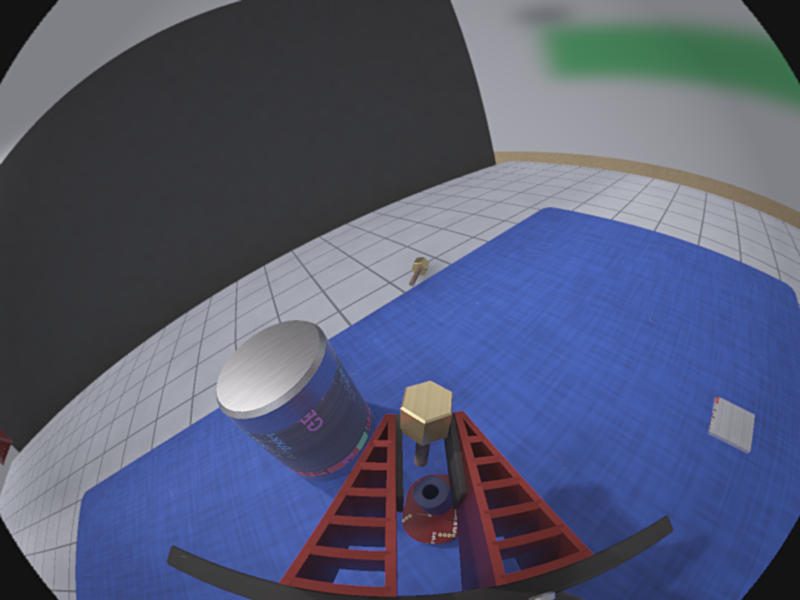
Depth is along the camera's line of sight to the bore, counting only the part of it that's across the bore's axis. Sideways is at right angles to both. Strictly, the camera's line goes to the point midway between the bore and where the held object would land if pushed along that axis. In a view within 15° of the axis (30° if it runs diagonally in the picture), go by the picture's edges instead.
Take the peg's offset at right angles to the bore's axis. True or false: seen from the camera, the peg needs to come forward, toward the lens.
True
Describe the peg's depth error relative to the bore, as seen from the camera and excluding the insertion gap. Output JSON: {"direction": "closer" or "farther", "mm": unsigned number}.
{"direction": "farther", "mm": 9}
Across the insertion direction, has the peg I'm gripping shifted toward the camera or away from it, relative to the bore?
It has shifted away from the camera.
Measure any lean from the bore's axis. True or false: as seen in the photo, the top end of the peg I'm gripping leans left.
False
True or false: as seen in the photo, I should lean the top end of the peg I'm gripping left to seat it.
True
